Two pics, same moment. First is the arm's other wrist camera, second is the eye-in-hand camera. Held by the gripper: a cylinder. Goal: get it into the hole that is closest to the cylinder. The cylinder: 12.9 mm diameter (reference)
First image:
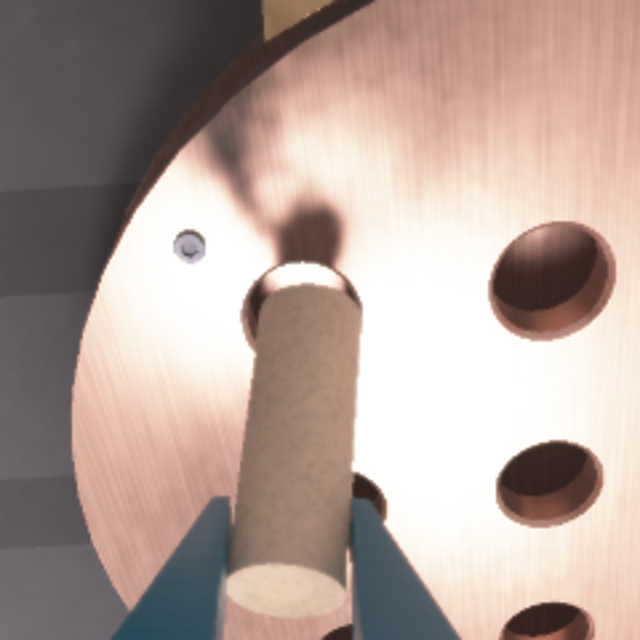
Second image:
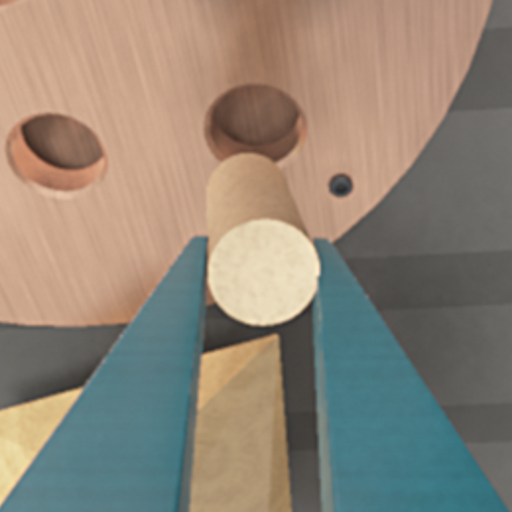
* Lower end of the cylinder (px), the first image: [311, 320]
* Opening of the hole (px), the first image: [302, 319]
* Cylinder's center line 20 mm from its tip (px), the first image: [298, 453]
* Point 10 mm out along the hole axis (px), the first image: [302, 355]
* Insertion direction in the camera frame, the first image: [0.00, -0.65, 0.76]
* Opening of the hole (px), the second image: [255, 130]
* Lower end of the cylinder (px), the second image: [247, 194]
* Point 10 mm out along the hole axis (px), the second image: [254, 165]
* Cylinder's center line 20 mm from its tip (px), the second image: [255, 229]
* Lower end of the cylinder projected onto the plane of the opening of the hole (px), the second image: [249, 157]
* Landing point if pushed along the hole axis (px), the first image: [310, 283]
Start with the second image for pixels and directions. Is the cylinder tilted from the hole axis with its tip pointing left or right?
Left
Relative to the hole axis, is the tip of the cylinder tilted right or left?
Left
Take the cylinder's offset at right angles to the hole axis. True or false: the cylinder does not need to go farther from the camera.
True
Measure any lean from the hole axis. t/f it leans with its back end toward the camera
true
